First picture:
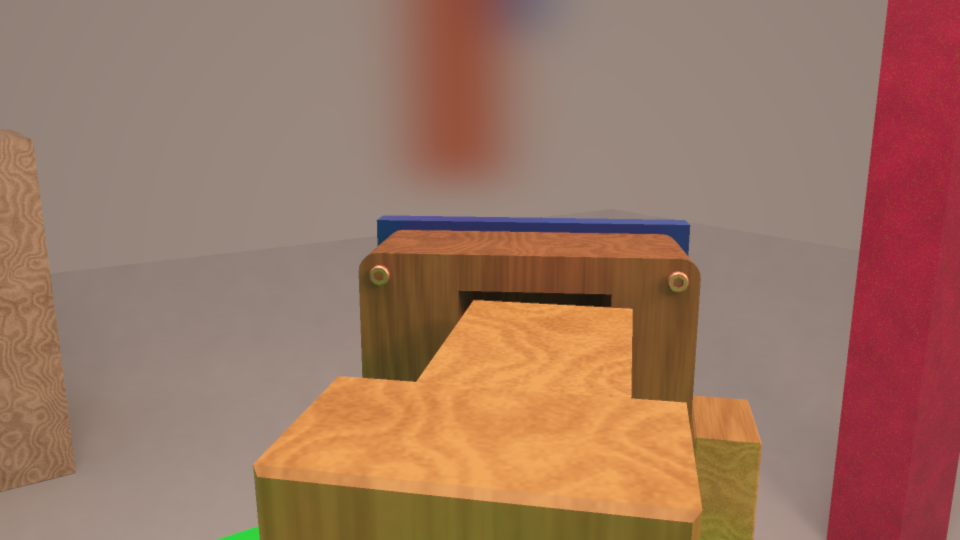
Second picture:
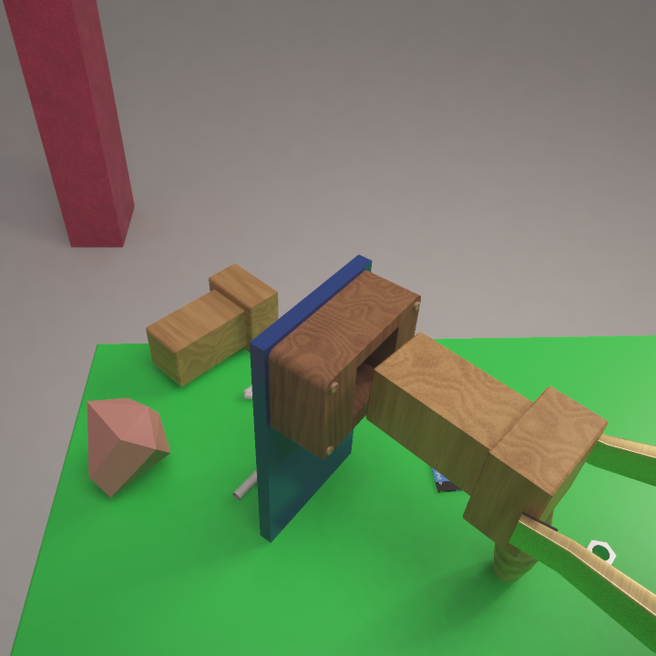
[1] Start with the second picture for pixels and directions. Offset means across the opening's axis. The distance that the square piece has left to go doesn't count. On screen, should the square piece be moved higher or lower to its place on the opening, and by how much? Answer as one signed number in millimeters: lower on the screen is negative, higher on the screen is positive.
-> -3 mm
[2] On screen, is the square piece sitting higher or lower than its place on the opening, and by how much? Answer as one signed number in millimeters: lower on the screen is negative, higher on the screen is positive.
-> +3 mm
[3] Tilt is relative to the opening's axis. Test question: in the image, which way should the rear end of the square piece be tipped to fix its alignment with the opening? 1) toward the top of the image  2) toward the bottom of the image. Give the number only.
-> 1
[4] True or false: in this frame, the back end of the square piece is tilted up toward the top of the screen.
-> False
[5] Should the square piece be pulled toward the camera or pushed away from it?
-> pulled
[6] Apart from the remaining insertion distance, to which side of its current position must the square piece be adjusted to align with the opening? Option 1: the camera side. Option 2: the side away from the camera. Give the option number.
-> 1
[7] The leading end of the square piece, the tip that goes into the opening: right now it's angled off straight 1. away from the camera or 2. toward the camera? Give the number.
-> 1
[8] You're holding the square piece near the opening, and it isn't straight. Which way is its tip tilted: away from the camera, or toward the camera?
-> away
